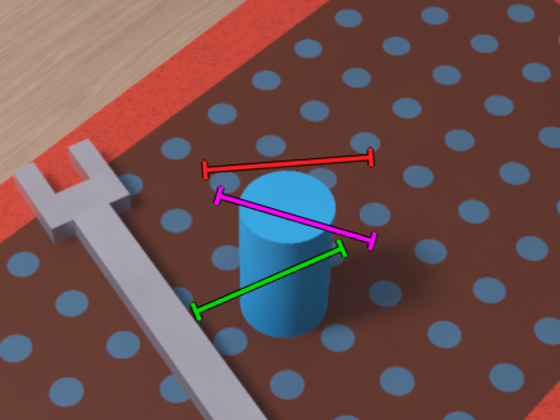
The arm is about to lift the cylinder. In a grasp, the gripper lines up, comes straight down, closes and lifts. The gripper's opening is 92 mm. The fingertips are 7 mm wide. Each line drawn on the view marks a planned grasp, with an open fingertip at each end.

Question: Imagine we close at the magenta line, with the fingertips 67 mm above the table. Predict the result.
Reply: It's held firmly, and lifts cleanly.
